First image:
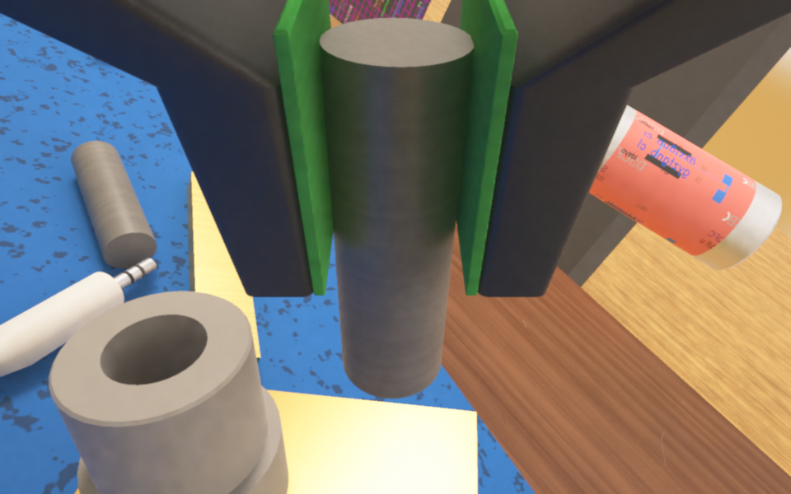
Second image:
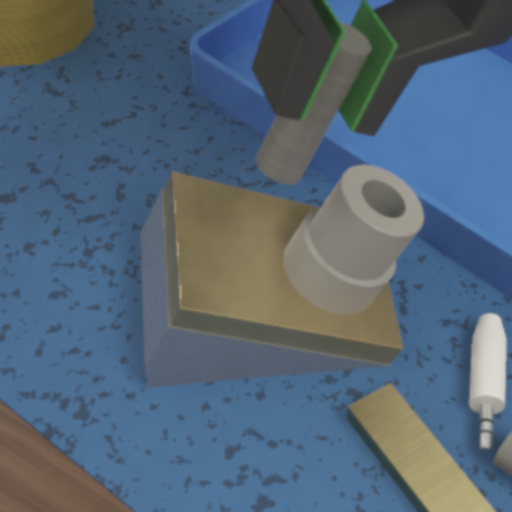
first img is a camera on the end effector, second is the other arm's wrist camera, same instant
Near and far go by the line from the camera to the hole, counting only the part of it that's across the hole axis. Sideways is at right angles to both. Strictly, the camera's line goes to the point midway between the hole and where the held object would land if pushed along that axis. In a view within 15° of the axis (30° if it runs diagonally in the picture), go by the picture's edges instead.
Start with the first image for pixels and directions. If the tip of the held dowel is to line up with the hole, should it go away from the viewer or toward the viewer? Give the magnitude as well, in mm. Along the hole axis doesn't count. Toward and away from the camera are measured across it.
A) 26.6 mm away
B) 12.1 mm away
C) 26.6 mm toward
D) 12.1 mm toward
B
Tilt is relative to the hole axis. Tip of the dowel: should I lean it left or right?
Left.
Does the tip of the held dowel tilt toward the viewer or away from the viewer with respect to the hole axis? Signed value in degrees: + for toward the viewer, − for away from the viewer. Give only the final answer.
-5
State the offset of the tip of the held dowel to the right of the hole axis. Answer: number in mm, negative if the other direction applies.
28.7
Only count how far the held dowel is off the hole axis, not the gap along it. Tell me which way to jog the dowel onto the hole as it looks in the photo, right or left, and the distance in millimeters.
Left, 28.7 millimeters
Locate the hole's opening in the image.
(155, 347)
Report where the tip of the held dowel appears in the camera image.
(391, 357)
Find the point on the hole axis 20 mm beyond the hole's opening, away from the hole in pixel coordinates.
(113, 213)
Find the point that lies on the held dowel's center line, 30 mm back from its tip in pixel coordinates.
(395, 137)
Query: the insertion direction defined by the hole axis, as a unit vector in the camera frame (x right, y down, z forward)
[-0.02, 0.84, 0.55]
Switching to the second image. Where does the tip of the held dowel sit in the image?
(278, 167)
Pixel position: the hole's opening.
(383, 198)
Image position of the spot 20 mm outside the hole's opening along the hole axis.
(422, 145)
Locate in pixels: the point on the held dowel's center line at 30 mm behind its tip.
(330, 68)
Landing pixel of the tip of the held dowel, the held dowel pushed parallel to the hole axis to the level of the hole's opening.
(275, 172)
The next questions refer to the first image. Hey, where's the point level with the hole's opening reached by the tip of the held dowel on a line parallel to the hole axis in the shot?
(391, 367)
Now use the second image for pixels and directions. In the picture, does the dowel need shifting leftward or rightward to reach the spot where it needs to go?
It needs shifting rightward.
